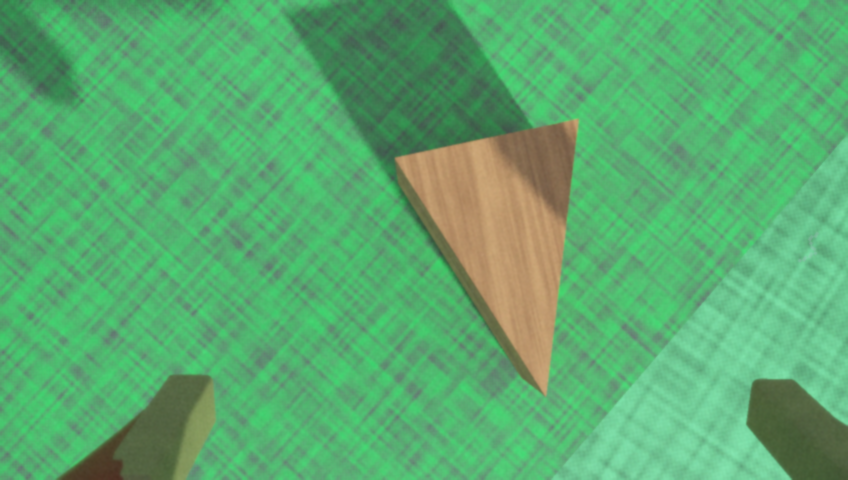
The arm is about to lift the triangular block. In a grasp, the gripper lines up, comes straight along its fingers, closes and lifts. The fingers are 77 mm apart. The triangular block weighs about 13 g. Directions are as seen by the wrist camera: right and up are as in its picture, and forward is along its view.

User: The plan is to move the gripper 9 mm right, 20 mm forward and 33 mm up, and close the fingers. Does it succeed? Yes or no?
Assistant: No
